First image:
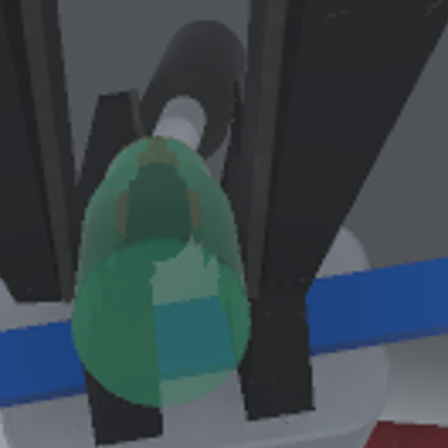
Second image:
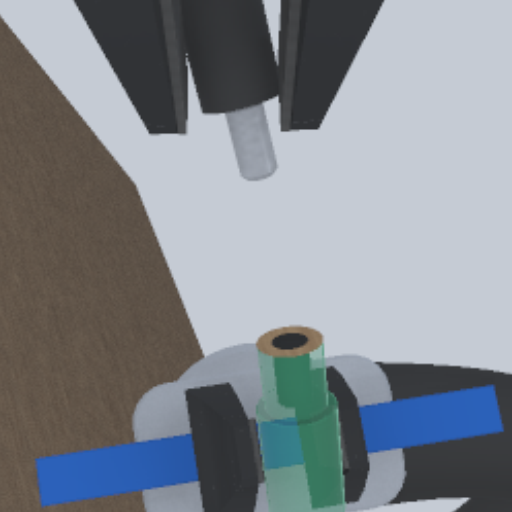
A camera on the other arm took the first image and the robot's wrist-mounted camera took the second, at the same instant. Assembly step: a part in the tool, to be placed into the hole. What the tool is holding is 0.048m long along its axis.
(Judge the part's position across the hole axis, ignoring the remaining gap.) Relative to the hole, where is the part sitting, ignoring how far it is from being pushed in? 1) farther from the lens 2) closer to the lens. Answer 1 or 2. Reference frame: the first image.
1
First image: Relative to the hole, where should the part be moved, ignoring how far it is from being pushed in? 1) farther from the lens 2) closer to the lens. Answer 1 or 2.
2
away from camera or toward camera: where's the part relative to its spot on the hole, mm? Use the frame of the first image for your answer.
away from camera, 2.8 mm
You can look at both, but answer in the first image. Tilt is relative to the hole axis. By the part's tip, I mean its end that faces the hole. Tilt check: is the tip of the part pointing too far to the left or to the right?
left
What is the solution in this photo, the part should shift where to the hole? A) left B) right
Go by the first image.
A
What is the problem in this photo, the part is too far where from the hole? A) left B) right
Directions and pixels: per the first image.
B
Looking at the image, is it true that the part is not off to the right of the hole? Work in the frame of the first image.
No
